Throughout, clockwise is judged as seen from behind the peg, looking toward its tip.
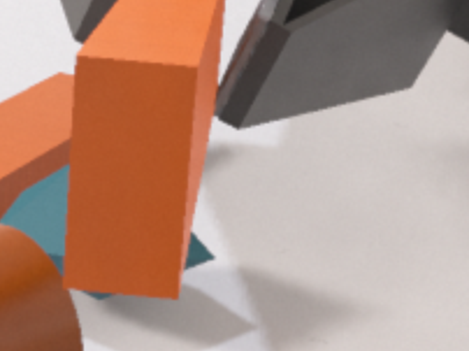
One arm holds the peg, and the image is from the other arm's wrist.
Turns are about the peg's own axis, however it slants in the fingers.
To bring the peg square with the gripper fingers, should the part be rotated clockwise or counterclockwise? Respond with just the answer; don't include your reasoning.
counterclockwise
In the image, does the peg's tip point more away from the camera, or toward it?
toward
